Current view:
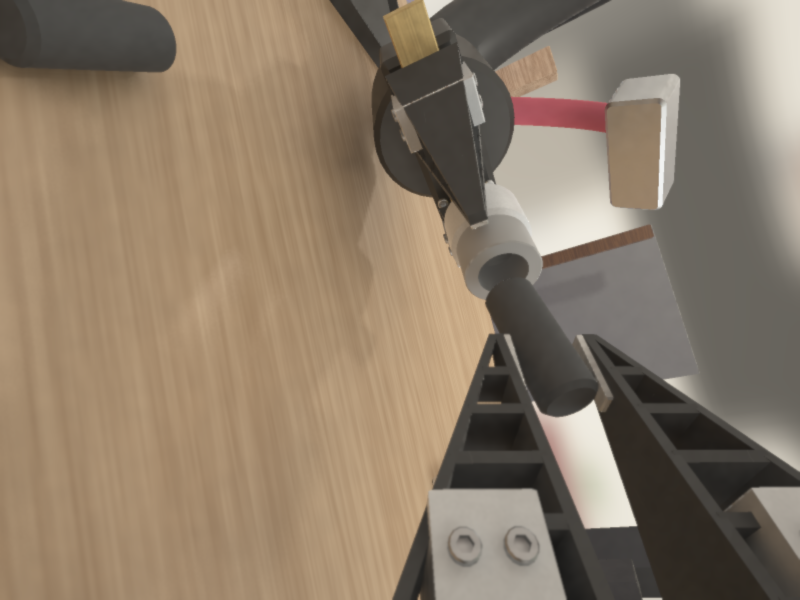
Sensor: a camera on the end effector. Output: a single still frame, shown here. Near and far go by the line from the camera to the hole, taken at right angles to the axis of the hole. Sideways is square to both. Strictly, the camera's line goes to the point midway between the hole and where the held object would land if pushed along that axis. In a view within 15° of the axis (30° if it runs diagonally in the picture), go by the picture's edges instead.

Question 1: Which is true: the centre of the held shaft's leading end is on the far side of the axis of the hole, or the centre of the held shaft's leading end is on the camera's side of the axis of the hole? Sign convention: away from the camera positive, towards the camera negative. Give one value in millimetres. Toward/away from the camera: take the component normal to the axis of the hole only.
2

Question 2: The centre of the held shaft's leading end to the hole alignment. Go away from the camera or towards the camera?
Towards

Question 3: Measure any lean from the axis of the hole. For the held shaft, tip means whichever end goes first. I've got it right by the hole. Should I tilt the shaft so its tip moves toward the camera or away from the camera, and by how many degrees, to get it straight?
Tip away from the camera, 3°

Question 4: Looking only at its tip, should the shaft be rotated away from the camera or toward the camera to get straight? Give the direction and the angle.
Away from the camera, 3°

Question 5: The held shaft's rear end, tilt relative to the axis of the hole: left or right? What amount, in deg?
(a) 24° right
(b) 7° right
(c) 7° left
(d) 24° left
b

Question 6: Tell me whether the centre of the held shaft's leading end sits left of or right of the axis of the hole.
Left

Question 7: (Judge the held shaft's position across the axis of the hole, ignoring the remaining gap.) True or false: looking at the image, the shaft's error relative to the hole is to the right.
False

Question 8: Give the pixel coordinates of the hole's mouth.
[503, 273]

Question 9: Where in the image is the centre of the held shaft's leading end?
[507, 293]

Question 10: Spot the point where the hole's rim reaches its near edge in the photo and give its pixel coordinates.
[496, 255]

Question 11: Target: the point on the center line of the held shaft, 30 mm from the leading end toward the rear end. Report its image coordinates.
[554, 373]

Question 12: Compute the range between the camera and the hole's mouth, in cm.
13.1 cm

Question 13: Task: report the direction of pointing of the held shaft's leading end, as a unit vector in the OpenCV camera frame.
[-0.21, -0.68, 0.71]

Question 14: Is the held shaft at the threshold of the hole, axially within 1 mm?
No

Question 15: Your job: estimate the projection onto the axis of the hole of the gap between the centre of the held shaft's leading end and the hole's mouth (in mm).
7 mm

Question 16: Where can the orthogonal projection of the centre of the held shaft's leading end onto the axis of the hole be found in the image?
[509, 288]

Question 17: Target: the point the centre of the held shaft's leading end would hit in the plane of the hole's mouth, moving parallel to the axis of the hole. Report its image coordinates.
[501, 279]

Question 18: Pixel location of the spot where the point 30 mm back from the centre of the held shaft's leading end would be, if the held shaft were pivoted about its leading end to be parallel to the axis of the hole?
[538, 375]
